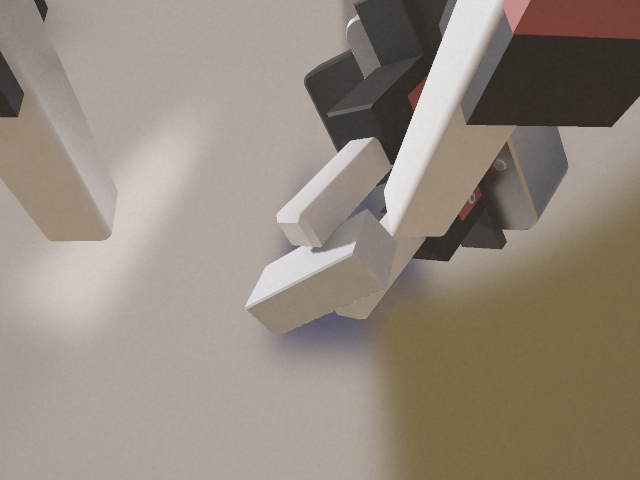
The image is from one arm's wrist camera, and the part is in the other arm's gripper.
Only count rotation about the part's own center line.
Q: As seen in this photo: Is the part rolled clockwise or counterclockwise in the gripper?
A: Counterclockwise

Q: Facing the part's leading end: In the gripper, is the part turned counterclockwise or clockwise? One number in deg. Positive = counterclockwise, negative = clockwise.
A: 14
